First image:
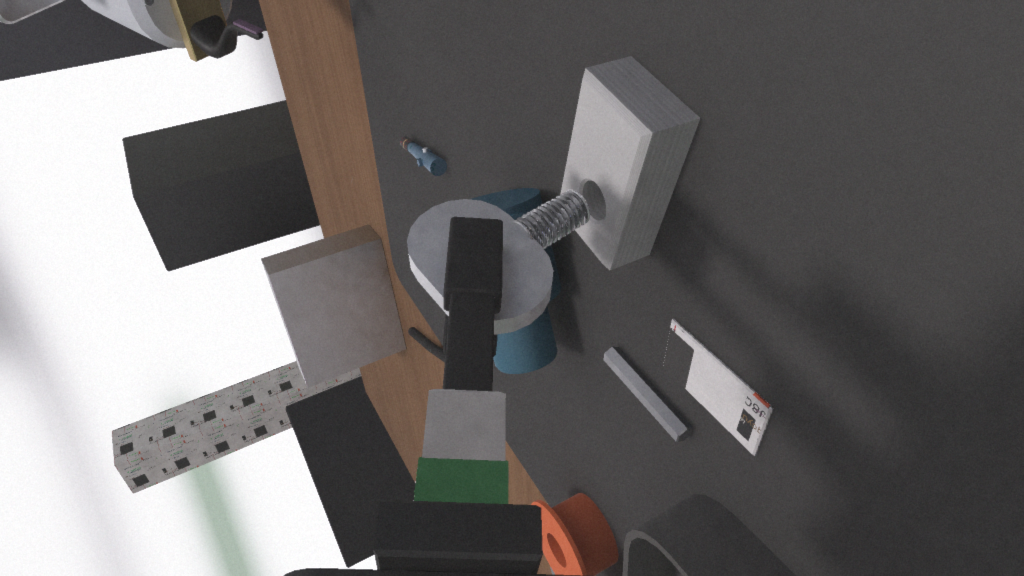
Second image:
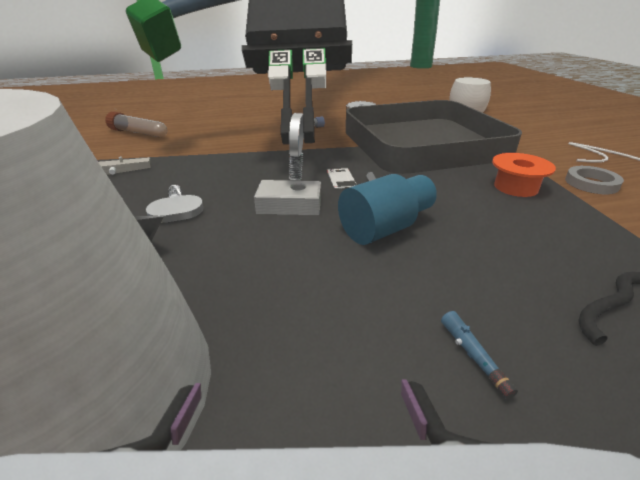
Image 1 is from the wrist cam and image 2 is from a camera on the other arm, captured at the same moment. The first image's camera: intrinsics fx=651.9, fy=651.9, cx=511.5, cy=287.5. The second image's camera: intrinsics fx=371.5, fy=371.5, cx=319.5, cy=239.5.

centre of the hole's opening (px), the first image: [592, 201]
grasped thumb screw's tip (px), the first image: [578, 206]
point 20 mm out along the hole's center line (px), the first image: [526, 224]
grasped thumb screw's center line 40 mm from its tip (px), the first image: [449, 280]
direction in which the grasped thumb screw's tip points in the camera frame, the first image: [0.79, -0.48, 0.39]
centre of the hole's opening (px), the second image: [298, 186]
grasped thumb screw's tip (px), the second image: [295, 178]
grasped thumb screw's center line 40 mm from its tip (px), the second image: [297, 122]
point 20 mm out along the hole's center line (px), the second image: [297, 161]
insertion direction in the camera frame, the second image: [0.01, 0.83, 0.56]
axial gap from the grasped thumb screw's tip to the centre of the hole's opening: 6 mm
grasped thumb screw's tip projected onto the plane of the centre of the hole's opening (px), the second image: [295, 185]
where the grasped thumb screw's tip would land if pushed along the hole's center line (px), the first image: [597, 199]
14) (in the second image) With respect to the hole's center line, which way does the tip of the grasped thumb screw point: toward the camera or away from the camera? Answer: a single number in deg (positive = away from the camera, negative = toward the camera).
-8
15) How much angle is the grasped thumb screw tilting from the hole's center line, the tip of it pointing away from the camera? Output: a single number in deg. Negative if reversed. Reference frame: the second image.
-8
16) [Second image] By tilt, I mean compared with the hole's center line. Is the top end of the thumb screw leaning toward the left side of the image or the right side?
Right side
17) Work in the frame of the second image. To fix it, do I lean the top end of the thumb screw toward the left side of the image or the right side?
Left side
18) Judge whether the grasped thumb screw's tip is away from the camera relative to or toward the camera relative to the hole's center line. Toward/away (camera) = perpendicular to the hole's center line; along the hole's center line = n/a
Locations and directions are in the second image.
away
